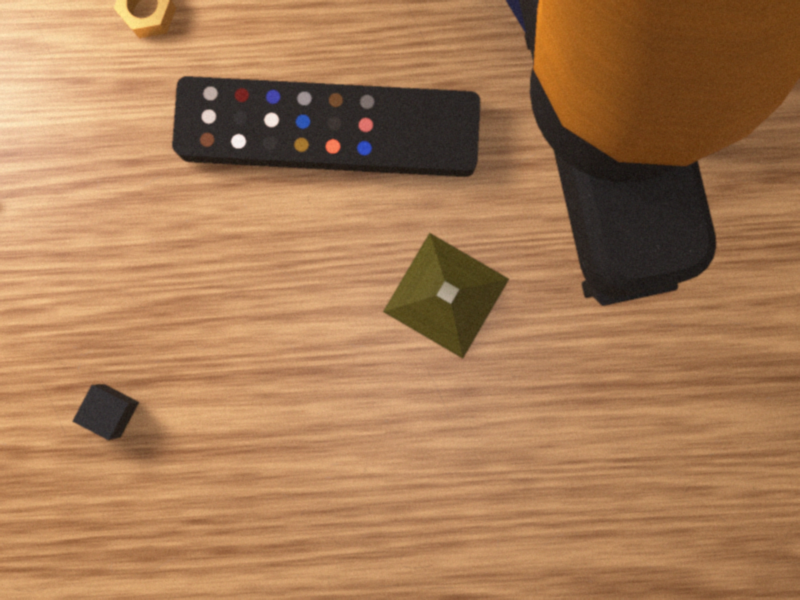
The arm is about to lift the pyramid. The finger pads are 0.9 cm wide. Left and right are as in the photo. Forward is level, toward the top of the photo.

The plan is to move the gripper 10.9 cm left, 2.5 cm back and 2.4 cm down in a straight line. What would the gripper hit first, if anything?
Nothing
